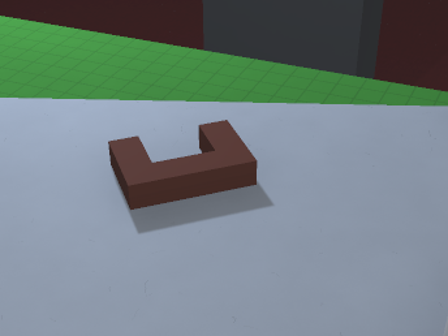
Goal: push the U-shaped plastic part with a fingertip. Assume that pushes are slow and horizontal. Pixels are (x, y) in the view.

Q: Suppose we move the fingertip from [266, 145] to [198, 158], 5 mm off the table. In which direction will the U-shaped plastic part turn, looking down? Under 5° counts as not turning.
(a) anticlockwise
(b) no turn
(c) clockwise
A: a
